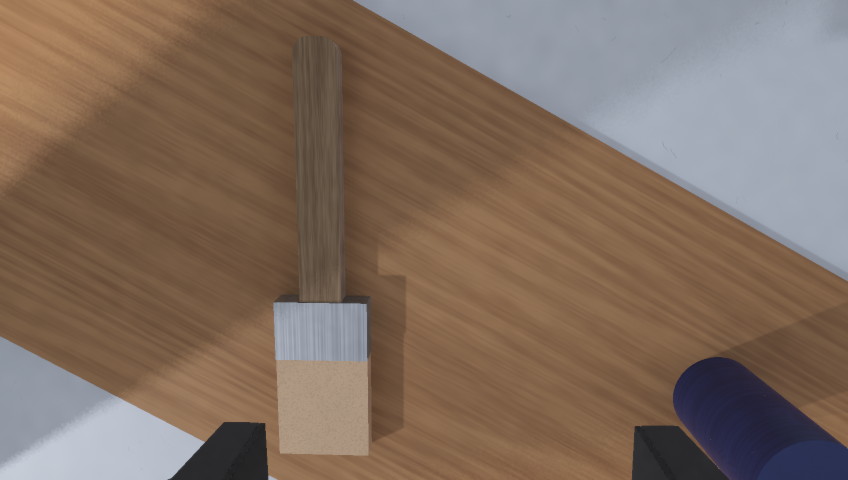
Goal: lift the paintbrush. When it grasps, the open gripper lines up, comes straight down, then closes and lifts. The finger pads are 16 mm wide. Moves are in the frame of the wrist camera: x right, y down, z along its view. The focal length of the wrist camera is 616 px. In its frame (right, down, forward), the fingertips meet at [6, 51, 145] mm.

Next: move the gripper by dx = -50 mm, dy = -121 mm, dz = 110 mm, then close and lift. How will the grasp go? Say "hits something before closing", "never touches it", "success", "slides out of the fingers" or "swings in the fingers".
success

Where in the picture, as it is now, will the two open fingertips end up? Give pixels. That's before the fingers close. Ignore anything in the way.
[213, 70] and [419, 68]

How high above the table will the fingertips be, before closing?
6 mm
